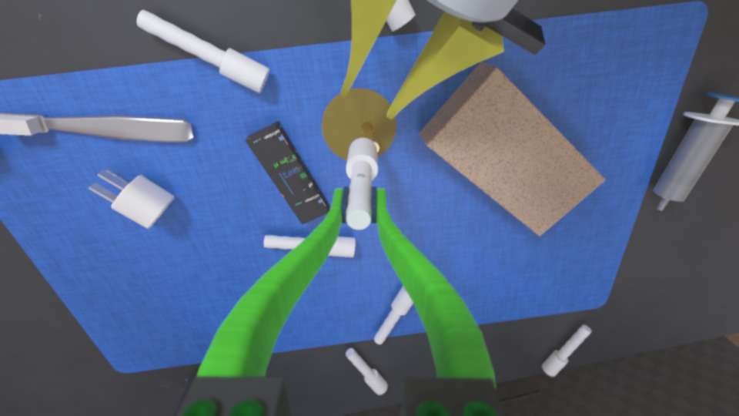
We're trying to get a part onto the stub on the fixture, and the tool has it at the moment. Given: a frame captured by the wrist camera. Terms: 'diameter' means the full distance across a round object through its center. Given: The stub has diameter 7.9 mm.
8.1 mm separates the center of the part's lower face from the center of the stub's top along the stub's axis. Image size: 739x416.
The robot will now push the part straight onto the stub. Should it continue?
No. Swing the part's rear end 6 degrees to the right, pivoting on its leading end. Shift the part 5.6 mm to the right and 2.7 mm further from the camera. Then slide it straight on.
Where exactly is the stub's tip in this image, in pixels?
x=372, y=148
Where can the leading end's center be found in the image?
x=363, y=151
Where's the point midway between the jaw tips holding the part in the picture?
x=360, y=194
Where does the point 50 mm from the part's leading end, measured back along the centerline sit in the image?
x=360, y=193
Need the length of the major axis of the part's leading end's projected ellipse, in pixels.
28 px
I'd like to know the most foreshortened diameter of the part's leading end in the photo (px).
26 px
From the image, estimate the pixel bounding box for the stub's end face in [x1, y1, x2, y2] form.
[365, 141, 379, 154]
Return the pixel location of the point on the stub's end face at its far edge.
x=373, y=154
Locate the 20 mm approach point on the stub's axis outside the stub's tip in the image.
x=375, y=161
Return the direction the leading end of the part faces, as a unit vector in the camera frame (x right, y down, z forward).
[0.01, -0.52, 0.86]
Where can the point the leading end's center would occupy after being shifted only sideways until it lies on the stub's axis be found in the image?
x=373, y=153
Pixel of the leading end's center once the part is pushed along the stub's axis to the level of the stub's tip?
x=362, y=146
